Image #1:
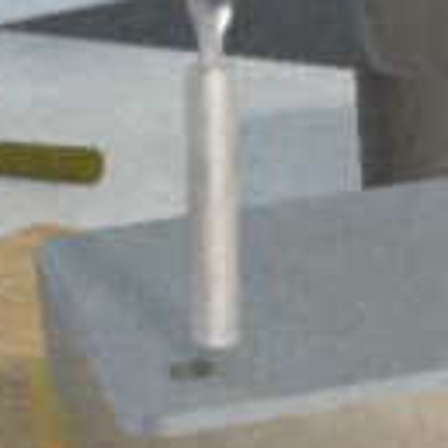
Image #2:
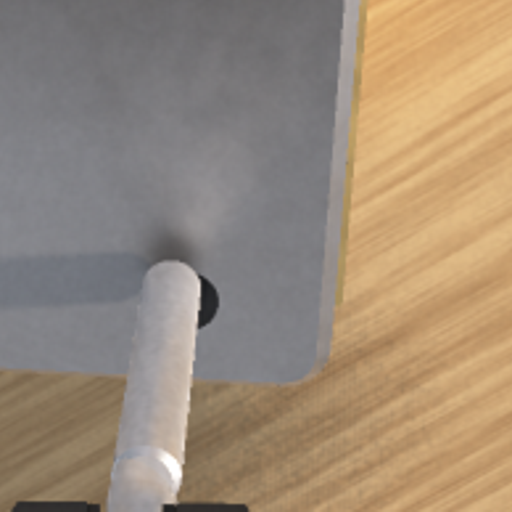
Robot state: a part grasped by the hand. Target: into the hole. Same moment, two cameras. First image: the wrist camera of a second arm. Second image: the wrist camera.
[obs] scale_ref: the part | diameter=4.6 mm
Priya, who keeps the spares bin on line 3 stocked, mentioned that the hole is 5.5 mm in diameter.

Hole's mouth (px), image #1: (191, 369)
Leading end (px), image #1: (214, 344)
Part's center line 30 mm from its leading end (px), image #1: (210, 21)
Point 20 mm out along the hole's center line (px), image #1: (170, 160)
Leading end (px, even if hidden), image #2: (171, 284)
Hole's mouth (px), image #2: (184, 301)
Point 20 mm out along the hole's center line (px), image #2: (176, 467)
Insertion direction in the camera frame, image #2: [0.02, -0.32, 0.95]
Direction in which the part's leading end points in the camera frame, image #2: [0.05, -0.23, 0.97]
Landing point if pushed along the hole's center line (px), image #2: (172, 272)
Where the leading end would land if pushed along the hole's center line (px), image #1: (216, 361)

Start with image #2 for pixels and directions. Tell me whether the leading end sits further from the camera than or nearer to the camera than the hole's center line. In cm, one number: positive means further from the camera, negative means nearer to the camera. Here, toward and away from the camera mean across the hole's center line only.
-0.26

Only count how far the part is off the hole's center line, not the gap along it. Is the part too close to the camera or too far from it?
Too close

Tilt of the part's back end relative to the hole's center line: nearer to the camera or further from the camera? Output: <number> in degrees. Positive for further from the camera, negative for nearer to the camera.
-5

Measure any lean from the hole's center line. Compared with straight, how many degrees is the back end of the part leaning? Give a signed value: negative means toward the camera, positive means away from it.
-5°

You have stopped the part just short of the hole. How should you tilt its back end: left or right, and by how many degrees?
Right, 2°

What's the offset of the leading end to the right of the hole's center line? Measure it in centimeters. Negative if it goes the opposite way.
-0.11
